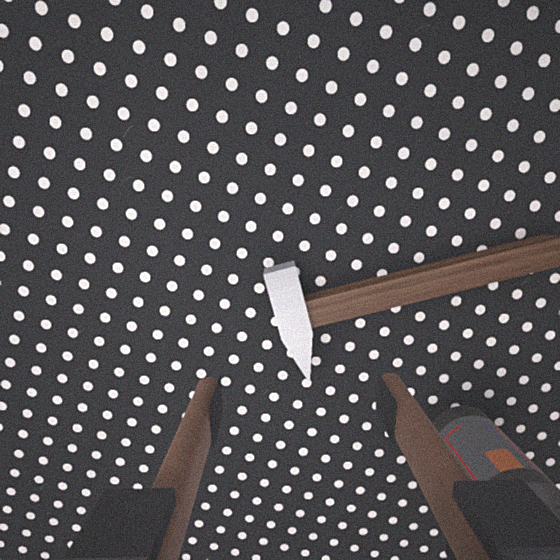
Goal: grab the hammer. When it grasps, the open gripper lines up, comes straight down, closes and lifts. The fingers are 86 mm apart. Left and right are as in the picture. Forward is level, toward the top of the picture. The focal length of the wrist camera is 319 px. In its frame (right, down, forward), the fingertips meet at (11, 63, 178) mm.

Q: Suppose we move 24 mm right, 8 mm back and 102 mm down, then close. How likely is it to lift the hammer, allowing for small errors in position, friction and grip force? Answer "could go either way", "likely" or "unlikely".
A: likely

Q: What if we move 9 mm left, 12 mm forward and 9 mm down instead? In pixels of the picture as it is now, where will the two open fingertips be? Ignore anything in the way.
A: (208, 367) and (357, 364)

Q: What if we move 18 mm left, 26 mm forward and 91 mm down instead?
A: (217, 302) and (323, 300)
